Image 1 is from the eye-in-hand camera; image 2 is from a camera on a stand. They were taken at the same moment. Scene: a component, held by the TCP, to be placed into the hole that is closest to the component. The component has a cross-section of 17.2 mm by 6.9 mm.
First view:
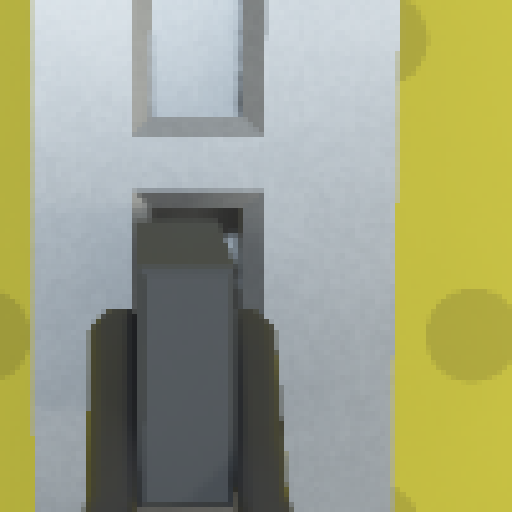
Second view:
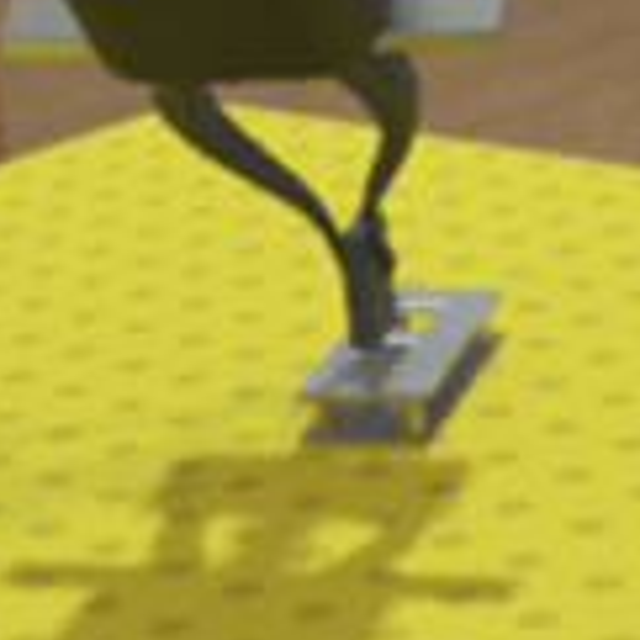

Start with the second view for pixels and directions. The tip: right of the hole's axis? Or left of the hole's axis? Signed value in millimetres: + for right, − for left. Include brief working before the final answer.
Tip at (374, 337), hole at (384, 353)
Gap along the axis ≈ 4.1 mm
Pushed straight in, it lands at (376, 353)
Its miss has a component of 7.9 px left
Scale that way ≈ 4.31 px/mm
Offset = 7.9 / 4.31 = 1.8 mm
Answer: -1.8
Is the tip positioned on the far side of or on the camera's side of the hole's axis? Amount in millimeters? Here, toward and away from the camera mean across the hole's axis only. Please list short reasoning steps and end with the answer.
Tip at (374, 337), hole at (384, 353)
Gap along the axis ≈ 4.1 mm
Pushed straight in, it lands at (376, 353)
Its miss has a component of 1.0 px away from the camera
Scale that way ≈ 1.44 px/mm
Offset = 1.0 / 1.44 = 0.7 mm
Answer: 0.7 mm to the far side
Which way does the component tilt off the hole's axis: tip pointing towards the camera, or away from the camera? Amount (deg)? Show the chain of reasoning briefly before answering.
If it were straight, the component would be seen about 71° from end-on
It's seen about 68° from end-on
Its tail end leans 71 - 68 = 3° towards the camera, so its tip points away from the camera
Answer: 3 degrees away
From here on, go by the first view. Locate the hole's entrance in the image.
(196, 314)
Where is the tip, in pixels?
(175, 320)
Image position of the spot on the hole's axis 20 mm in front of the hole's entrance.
(207, 348)
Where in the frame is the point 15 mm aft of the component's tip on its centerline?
(181, 354)
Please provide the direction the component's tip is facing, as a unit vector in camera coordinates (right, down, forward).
[0.00, -0.16, 0.99]
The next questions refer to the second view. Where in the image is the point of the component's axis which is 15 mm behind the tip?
(367, 276)
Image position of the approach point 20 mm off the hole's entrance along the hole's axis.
(376, 271)
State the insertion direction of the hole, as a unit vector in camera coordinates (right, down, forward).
[0.08, 0.92, 0.39]
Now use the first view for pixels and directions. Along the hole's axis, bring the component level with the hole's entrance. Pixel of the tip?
(173, 314)
